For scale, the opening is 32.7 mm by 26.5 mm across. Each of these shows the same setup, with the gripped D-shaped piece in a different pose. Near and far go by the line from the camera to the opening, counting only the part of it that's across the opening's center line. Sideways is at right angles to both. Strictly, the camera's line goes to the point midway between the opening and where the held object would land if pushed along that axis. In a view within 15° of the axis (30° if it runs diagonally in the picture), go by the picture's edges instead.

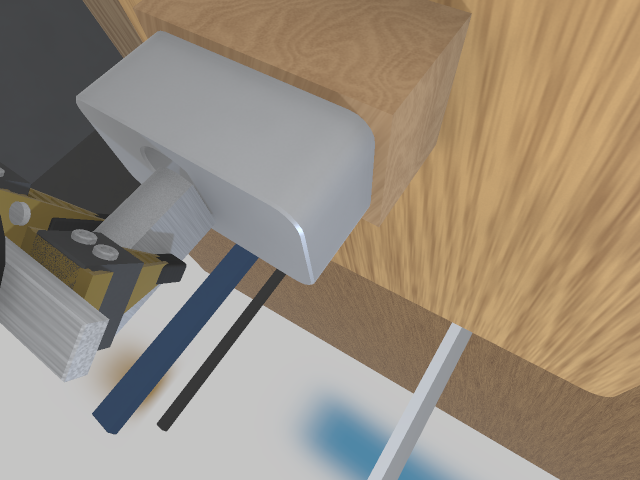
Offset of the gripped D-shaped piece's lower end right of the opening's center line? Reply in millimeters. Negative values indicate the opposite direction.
6.2
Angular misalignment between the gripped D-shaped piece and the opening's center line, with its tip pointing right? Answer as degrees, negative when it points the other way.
0
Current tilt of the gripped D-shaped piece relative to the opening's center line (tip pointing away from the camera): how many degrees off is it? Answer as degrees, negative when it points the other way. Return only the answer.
0
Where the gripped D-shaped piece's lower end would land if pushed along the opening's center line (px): (192, 192)
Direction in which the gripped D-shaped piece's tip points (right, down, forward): [0.56, -0.75, 0.35]

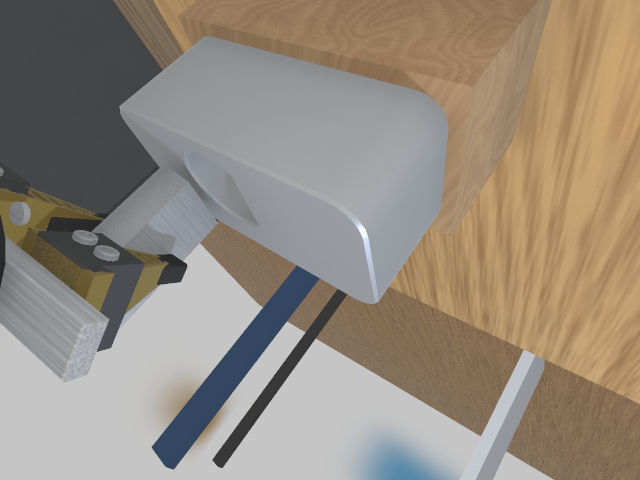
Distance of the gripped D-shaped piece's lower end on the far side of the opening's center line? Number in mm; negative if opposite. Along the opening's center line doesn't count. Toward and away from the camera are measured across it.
18.0
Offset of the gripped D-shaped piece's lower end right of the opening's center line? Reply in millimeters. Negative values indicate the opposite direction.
-6.8
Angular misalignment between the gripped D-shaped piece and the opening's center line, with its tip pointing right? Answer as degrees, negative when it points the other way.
0
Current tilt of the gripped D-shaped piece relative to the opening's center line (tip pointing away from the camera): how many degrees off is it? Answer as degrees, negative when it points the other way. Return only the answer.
0
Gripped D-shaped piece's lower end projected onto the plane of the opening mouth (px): (199, 187)
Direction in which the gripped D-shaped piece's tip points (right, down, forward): [0.58, -0.74, 0.34]

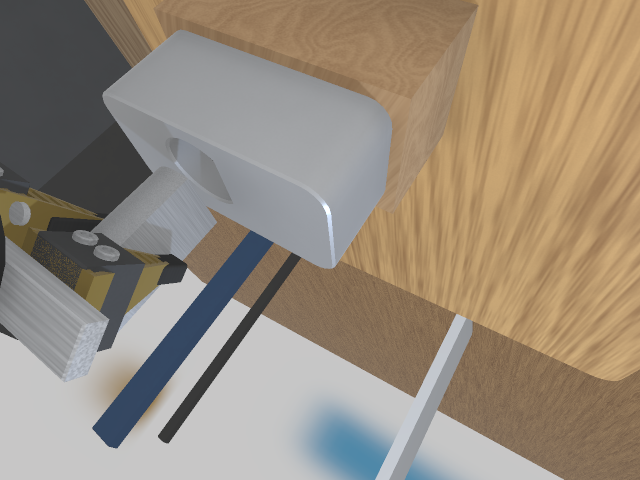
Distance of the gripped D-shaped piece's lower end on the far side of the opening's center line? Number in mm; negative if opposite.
-2.3
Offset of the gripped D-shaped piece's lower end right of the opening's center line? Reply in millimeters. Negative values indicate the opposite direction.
2.1
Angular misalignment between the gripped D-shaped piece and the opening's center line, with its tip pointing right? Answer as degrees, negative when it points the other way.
2
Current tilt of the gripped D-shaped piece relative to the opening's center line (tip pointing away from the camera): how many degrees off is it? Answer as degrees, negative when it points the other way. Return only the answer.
2
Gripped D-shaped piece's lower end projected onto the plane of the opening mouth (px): (208, 175)
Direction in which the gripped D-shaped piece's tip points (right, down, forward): [0.54, -0.74, 0.41]

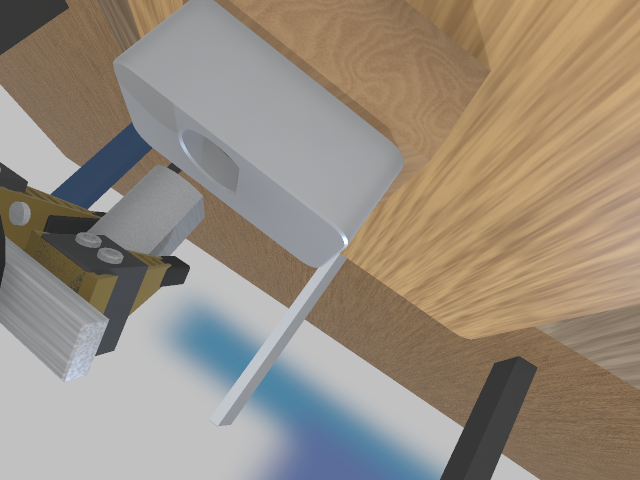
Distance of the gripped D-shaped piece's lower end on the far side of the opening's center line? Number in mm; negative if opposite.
-0.8
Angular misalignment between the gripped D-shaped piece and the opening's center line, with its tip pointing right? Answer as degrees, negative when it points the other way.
0
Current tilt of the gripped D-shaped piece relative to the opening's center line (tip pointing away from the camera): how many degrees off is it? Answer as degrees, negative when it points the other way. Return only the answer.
0
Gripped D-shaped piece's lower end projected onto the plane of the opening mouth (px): (214, 164)
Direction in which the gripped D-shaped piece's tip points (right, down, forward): [0.56, -0.75, 0.35]

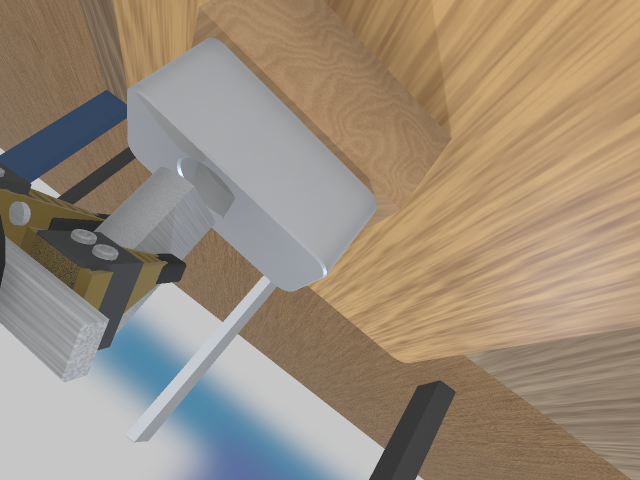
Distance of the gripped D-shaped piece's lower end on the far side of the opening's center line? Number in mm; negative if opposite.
-15.2
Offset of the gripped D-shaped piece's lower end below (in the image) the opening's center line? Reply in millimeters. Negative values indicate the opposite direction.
-3.4
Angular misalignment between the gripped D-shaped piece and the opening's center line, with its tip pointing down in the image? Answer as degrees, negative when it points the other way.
-5
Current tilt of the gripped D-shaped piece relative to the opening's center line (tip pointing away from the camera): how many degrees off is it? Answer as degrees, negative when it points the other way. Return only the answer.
-6
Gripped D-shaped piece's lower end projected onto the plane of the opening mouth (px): (214, 174)
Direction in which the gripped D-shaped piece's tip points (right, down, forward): [0.56, -0.75, 0.35]

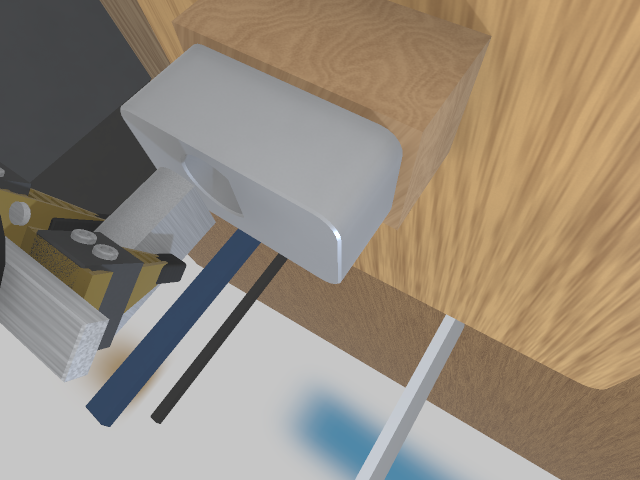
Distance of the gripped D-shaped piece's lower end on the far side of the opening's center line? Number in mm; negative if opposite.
-6.9
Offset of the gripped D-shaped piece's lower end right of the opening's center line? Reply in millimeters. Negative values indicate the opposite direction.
-4.8
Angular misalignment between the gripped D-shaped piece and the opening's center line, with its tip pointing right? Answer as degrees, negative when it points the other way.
0
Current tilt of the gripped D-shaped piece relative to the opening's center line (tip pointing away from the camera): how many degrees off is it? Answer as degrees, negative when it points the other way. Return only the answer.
0
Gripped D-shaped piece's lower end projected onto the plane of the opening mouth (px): (209, 175)
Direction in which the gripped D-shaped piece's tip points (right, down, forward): [0.56, -0.75, 0.35]

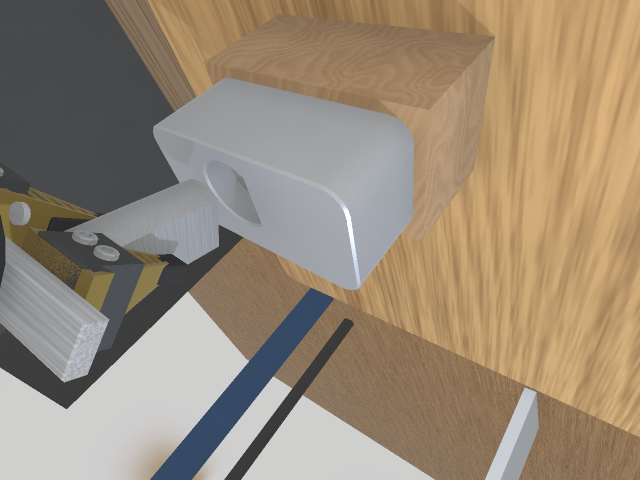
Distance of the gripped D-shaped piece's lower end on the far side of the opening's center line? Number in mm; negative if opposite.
-1.5
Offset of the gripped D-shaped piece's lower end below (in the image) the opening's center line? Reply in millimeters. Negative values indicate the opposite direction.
-2.2
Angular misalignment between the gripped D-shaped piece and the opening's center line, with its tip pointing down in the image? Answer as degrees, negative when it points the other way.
13
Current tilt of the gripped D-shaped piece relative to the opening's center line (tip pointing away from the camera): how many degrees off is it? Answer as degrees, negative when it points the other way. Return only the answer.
10
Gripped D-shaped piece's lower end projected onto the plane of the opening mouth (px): (231, 190)
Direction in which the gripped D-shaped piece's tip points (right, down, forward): [0.62, -0.46, 0.63]

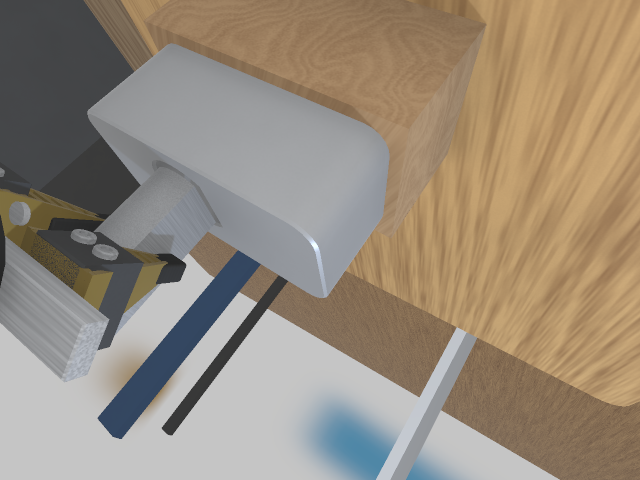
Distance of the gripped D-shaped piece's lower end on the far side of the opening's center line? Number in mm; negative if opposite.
0.0
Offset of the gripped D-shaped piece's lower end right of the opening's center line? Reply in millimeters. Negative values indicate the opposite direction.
0.0
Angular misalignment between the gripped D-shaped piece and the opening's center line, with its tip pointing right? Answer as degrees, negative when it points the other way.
0
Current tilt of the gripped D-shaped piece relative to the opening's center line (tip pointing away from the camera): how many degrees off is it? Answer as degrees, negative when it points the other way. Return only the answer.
0
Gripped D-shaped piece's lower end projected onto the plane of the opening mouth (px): (190, 195)
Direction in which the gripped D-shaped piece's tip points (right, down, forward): [0.56, -0.75, 0.35]
